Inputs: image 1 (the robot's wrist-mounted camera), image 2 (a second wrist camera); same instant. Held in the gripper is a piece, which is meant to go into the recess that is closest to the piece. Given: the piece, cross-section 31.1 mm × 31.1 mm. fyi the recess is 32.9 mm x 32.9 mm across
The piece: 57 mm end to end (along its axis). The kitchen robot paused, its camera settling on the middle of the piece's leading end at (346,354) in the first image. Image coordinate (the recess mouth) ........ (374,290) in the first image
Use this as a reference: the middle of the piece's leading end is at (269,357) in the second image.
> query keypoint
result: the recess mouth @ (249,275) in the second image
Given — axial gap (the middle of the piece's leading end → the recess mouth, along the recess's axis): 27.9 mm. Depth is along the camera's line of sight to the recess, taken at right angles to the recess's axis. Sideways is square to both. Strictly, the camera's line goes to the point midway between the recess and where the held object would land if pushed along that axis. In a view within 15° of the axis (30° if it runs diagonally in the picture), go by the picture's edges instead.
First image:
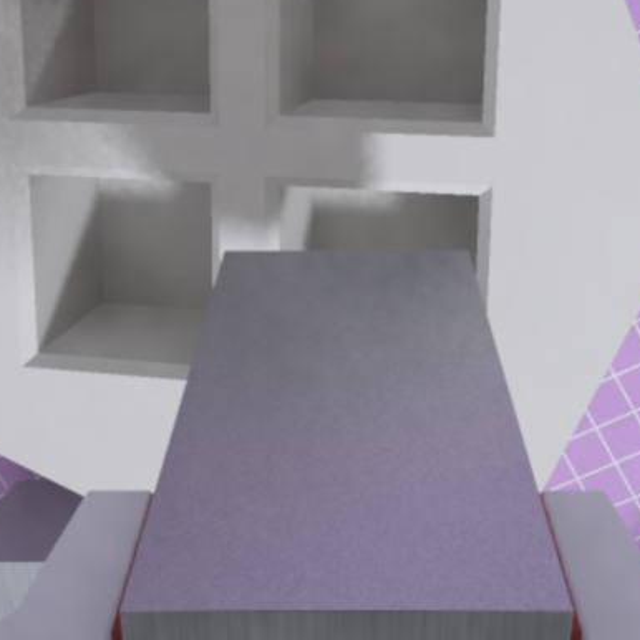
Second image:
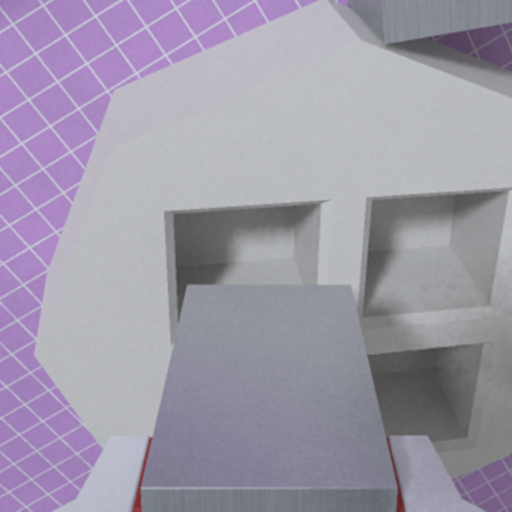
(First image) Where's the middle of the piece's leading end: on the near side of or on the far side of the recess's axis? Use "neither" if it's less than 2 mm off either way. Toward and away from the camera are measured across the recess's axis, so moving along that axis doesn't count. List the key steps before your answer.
The first image: tip at (346,354), recess at (374,290)
The second image: tip at (269,357), recess at (249,275)
Let g be the gap along the axis, d the offset away from the first image's camera, and s the offset to the right in the first image
s ≈ 0.0 mm
In the first image it looks 9.3 mm out along the axis: 0.33 g + 0.94 d = 9.3
In the second image it looks 16.3 mm out along the axis: 0.58 g - 0.69 d - 0.43 s = 16.3
Solving: g = 28.1 mm, d = 0.0 mm
Final answer: neither
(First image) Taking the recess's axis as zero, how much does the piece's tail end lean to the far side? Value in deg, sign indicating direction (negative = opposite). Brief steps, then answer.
Tip at (346,354)
30 mm back along its center line: (346,514)
If it were straight, that would be at (299,466)
The difference has a component of 28.9 px to the far side
At about 8.8 px/mm, that's 28.9 / 8.8 = 3.3 mm
Its tail end leans asin(3.3 / 30) = 6° that way, so its tip points to the near side
Final answer: +6
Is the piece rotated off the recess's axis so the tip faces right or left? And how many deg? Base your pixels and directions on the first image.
12° left
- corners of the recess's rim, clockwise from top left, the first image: (276,188), (479,197), (471,392), (276,376)
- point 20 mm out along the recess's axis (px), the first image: (355,333)
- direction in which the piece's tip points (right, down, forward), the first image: [0.00, -0.35, 0.94]
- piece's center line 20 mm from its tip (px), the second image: (269,418)
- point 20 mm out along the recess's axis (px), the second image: (262,332)
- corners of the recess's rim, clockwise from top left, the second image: (173,218), (323,208), (317,327), (179,340)
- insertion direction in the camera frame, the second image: [-0.16, -0.44, 0.89]
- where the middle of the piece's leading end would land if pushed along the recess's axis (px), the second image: (249,275)
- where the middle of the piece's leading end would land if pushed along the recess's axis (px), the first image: (373,290)
